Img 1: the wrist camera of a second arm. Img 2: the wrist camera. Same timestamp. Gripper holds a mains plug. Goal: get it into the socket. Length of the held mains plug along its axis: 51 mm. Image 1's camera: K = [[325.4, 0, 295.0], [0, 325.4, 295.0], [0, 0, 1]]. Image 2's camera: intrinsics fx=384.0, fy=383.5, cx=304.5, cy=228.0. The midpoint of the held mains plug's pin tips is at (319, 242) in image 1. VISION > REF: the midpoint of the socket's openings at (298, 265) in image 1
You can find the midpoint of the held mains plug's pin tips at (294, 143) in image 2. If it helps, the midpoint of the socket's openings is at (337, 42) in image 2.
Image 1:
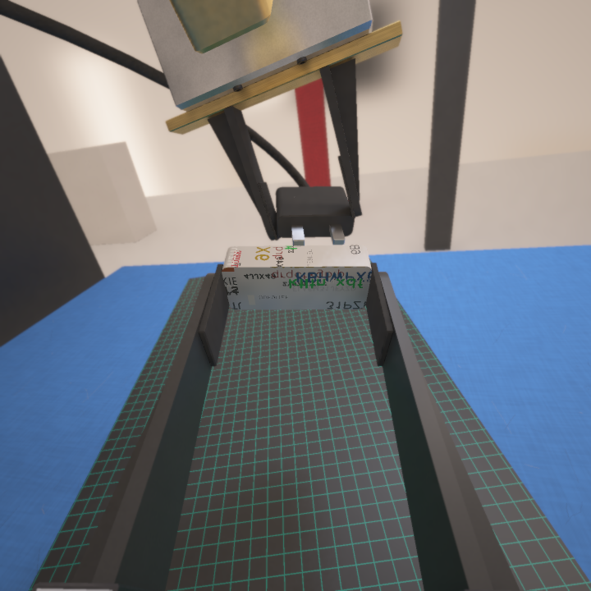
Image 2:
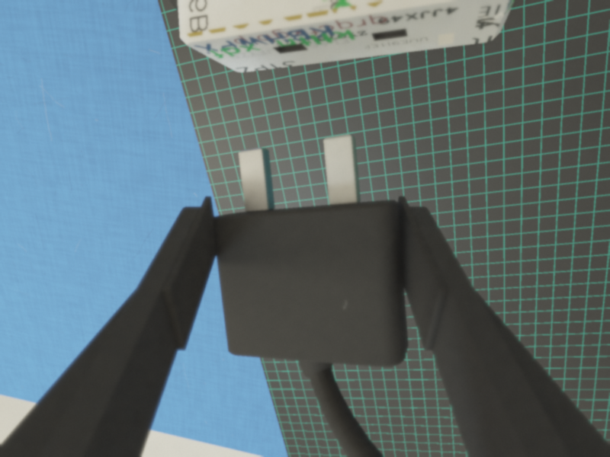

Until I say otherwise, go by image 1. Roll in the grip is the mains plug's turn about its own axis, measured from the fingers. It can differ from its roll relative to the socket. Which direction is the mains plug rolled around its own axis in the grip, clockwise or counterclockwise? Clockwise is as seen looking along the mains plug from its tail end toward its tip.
counterclockwise
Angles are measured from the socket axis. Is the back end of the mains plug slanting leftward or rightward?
It slants leftward.
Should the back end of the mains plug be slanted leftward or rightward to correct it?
It should be slanted rightward.
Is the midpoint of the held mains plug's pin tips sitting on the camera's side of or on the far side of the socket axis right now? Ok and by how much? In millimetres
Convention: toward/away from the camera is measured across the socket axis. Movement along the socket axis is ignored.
far side, 2 mm
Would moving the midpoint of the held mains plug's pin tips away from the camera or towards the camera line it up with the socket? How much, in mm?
towards, 2 mm
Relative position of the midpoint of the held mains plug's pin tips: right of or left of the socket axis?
right
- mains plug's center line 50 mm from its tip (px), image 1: (309, 197)
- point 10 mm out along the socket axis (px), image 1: (298, 253)
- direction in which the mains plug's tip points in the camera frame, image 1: [0.07, 0.70, -0.71]
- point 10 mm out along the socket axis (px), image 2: (338, 89)
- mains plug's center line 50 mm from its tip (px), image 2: (314, 346)
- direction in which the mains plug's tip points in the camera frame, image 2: [-0.10, -0.99, -0.10]
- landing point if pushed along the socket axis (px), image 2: (292, 50)
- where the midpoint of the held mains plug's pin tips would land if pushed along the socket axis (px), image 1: (320, 267)
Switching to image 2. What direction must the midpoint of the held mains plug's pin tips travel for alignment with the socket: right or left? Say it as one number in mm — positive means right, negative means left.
10
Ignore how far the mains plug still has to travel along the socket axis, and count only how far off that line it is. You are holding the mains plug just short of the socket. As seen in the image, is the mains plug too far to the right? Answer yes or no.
No
